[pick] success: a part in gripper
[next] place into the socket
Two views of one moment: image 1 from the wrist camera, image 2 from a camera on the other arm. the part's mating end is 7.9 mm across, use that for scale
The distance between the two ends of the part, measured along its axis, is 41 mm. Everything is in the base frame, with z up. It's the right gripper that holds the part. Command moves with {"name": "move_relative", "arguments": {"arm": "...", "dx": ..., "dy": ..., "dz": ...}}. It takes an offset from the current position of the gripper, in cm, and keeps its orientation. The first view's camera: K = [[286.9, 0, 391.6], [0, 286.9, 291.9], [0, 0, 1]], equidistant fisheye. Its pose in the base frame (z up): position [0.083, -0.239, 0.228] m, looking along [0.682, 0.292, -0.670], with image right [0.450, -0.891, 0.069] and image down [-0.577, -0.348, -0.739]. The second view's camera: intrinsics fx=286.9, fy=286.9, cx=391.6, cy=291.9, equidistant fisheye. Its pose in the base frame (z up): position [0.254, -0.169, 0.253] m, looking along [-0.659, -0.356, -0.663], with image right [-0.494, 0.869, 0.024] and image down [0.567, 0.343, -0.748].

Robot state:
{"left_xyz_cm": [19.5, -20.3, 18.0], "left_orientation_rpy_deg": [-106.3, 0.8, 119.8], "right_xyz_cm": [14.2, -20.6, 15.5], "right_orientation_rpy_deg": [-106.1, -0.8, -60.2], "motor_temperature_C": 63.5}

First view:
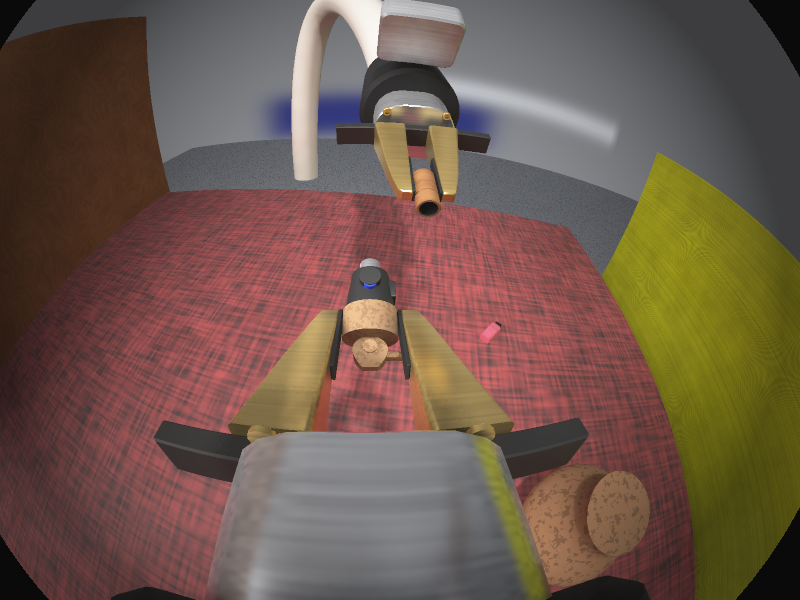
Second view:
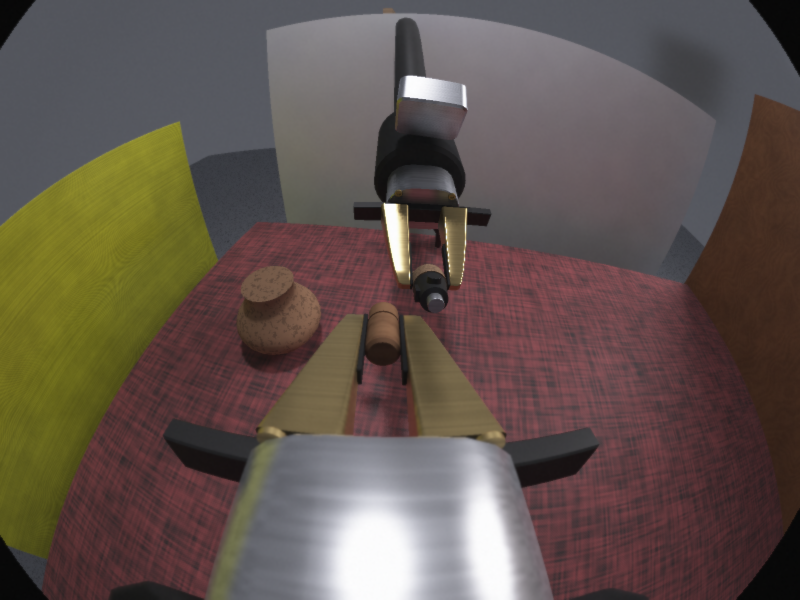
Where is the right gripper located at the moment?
[14.2, -20.6, 15.5]

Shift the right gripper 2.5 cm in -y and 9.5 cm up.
{"name": "move_relative", "arguments": {"arm": "right", "dx": 0.0, "dy": -2.5, "dz": 9.5}}

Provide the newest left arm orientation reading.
[-106.3, 0.8, 119.8]

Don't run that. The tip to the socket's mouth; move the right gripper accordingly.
{"name": "move_relative", "arguments": {"arm": "right", "dx": 3.0, "dy": -1.1, "dz": 1.5}}
